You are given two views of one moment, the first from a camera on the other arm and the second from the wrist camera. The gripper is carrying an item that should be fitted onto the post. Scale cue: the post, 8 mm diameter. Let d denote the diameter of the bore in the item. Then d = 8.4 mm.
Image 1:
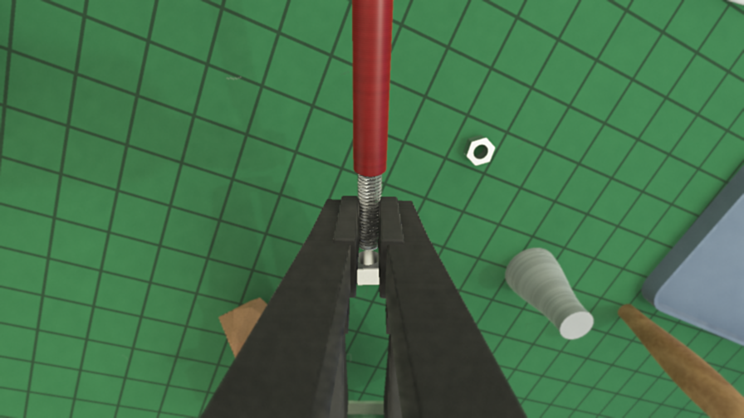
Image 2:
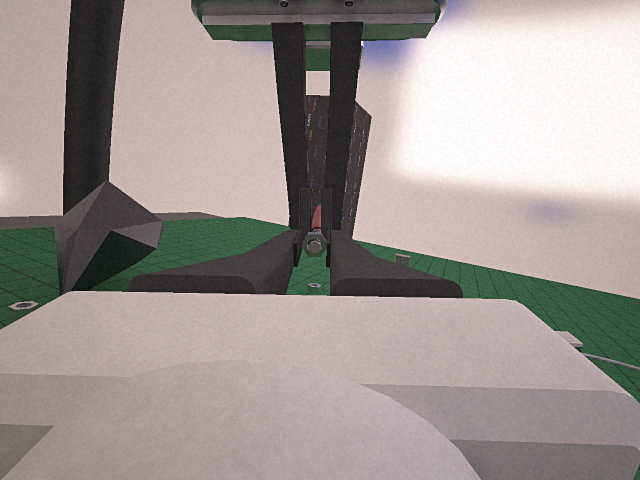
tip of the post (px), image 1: [368, 244]
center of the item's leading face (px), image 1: [368, 257]
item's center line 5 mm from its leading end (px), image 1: [368, 268]
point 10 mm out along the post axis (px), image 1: [368, 265]
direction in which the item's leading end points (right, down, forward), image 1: [-0.02, -0.86, -0.50]
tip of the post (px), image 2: [315, 247]
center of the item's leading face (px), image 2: [314, 242]
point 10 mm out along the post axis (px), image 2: [314, 253]
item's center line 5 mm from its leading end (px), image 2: [314, 245]
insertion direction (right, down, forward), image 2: [0.04, -0.29, 0.96]
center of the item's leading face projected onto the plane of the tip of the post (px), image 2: [314, 241]
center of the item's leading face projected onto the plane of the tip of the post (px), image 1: [368, 251]

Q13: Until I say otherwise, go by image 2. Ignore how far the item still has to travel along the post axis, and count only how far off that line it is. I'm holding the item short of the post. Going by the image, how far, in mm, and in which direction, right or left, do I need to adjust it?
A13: 0.7 mm, right

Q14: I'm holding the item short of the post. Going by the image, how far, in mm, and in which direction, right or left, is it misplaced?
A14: 0.7 mm, left

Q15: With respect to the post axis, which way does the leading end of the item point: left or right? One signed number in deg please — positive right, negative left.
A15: -2

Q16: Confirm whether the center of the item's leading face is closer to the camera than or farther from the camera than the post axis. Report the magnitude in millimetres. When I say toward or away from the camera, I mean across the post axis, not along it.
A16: 3.9 mm closer
